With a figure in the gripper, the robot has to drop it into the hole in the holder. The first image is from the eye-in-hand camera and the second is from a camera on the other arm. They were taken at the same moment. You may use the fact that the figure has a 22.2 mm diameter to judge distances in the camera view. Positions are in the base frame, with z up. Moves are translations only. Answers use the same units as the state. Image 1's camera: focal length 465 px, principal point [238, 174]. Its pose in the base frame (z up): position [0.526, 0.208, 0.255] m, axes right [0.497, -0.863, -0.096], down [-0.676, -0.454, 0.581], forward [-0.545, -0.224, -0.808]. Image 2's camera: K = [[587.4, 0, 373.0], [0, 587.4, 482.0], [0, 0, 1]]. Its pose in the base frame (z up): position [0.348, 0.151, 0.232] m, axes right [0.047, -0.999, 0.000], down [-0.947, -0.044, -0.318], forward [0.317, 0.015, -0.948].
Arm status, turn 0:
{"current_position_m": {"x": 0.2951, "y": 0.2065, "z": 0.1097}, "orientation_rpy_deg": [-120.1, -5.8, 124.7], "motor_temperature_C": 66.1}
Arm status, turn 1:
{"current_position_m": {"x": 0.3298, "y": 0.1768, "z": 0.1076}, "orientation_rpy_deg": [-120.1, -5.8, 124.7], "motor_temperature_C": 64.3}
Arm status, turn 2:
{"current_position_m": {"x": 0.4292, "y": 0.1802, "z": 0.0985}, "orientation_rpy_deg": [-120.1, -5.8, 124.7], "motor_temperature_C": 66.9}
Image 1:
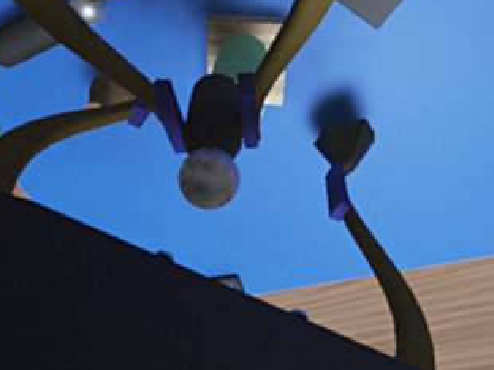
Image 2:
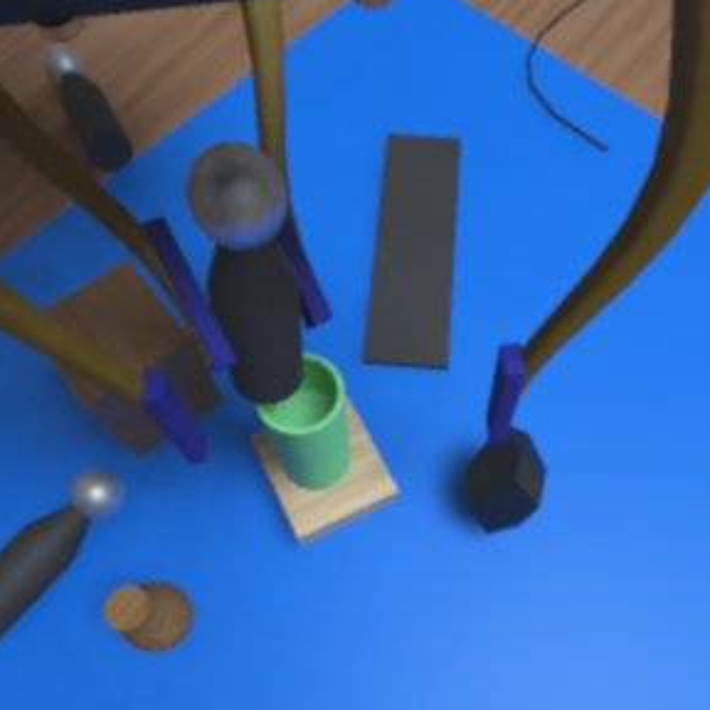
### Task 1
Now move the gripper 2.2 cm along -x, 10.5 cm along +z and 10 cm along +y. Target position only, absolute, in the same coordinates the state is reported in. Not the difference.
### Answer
{"x": 0.4072, "y": 0.2802, "z": 0.2035}

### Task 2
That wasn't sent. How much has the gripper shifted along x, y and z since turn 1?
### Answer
{"x": 0.0994, "y": 0.0034, "z": -0.0091}

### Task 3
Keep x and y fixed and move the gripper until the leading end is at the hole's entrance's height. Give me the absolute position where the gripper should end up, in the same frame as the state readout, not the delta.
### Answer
{"x": 0.4292, "y": 0.1802, "z": 0.0926}

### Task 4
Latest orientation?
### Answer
[-120.1, -5.8, 124.7]
